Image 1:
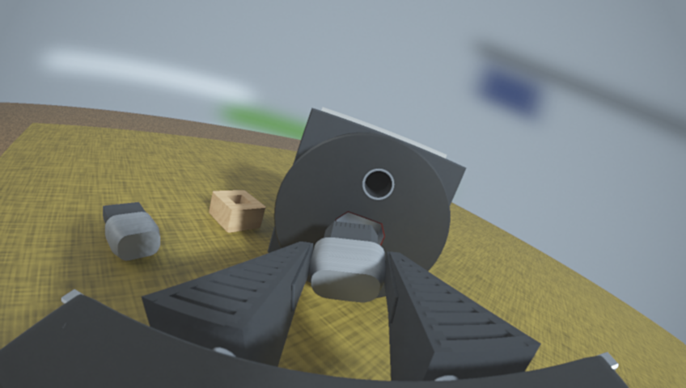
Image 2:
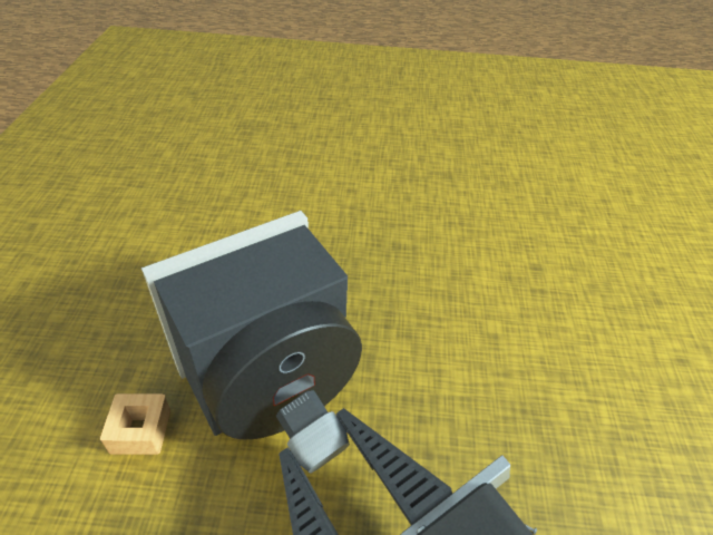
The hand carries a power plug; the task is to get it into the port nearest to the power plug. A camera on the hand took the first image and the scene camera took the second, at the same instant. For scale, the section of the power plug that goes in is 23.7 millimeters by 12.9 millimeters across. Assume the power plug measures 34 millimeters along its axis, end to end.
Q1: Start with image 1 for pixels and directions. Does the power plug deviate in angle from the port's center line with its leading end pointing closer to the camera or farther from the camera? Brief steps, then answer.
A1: If it were straight, the power plug would be seen about 23° from end-on
It's seen about 34° from end-on
Its tail end leans 34 - 23 = 11° farther from the camera, so its leading end points closer to the camera
So: closer

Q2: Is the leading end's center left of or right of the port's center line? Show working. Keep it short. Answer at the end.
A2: Leading end at [351, 234], port at [359, 230]
Gap along the axis ≈ 8.4 mm
Pushed straight in, it lands at [352, 227]
Its miss has a component of 7.5 px left
Scale that way ≈ 2.05 px/mm
Offset = 7.5 / 2.05 = 3.7 mm
So: left

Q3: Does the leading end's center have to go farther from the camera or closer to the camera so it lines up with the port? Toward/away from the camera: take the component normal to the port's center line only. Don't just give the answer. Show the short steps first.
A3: Image 1: leading end at [351, 234], port at [359, 230]
Image 2: leading end at [295, 403], port at [294, 388]
Let g be the gap along the axis, d the offset away from image 1's camera, and s the offset to the right in image 1
s ≈ -3.7 mm
In image 1 it looks 2.0 mm out along the axis: 0.38 g + 0.93 d + 0.03 s = 2.0
In image 2 it looks 6.9 mm out along the axis: 0.88 g + 0.48 d - 0.02 s = 6.9
Solving: g = 8.4 mm, d = -1.2 mm
So: farther

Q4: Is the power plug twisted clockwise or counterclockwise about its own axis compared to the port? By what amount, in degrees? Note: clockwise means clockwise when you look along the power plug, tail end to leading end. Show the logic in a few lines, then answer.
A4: Across its leading end, its midline runs from [325, 231] to [377, 237]
Matched to the port, that would run from [326, 226] to [375, 242]
So it's rolled about 14° counterclockwise
So: counterclockwise, 14°
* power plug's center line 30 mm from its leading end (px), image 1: [346, 279]
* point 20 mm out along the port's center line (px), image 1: [358, 248]
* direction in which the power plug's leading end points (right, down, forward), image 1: [0.10, -0.43, 0.90]
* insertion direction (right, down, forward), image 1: [0.08, -0.25, 0.96]
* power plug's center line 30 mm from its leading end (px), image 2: [325, 451]
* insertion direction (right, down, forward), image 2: [-0.54, -0.62, 0.57]
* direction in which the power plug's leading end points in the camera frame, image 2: [-0.56, -0.72, 0.41]
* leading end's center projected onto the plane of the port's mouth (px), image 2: [287, 391]

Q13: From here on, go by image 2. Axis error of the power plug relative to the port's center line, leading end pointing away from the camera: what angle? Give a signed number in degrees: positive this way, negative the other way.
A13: -11

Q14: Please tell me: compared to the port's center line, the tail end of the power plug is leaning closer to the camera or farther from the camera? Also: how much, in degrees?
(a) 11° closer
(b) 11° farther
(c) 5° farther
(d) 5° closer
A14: b
